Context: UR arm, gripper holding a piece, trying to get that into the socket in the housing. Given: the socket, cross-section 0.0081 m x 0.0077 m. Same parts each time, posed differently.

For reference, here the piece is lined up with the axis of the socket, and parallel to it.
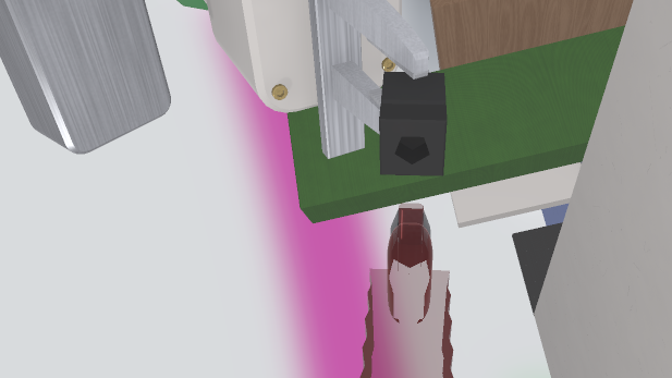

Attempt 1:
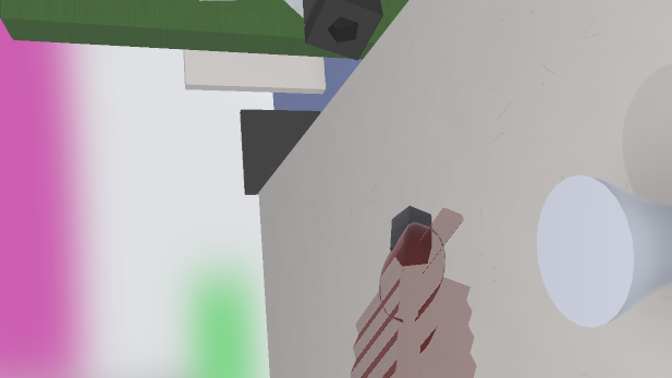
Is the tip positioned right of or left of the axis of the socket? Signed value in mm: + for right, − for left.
8.8
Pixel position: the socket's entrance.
(343, 30)
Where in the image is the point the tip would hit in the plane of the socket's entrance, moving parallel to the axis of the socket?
(378, 29)
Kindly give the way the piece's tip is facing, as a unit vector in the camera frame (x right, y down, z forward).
[0.02, -0.65, 0.76]
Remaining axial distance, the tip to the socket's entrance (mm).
61.0 mm

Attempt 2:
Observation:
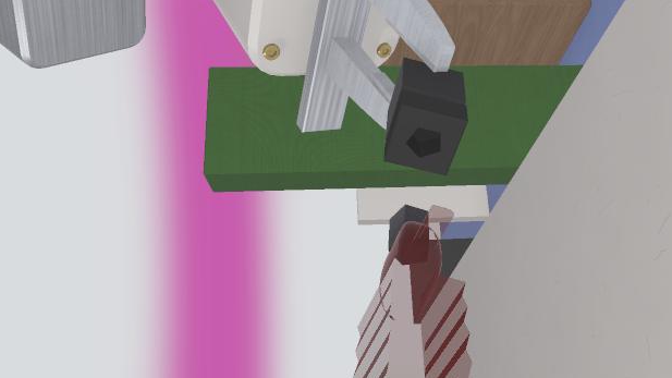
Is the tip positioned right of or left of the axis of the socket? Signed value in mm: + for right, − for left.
-2.8
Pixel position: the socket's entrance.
(424, 142)
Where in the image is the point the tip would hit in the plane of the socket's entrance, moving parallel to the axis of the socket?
(412, 153)
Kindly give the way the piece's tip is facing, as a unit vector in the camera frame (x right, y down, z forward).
[0.02, -0.65, 0.76]
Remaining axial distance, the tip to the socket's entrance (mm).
22.1 mm
